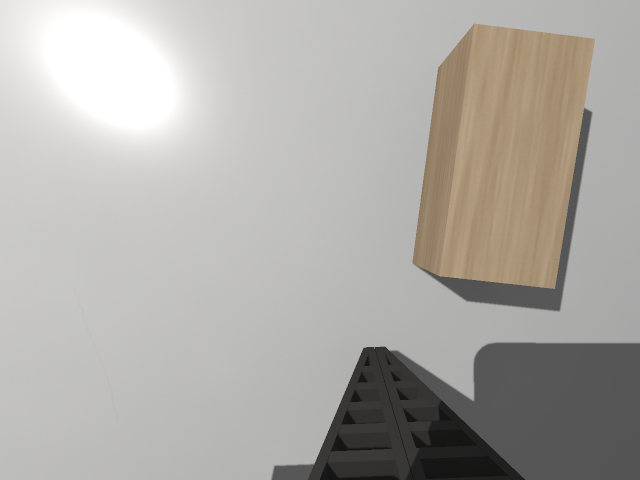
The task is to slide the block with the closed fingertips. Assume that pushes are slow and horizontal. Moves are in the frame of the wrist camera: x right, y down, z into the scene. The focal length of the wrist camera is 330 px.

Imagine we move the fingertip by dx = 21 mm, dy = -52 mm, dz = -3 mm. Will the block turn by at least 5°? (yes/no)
yes

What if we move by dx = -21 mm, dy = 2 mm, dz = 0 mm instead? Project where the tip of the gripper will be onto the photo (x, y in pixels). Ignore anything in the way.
[304, 369]

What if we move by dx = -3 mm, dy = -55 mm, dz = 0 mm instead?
[364, 187]

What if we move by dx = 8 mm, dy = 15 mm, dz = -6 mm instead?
[405, 422]
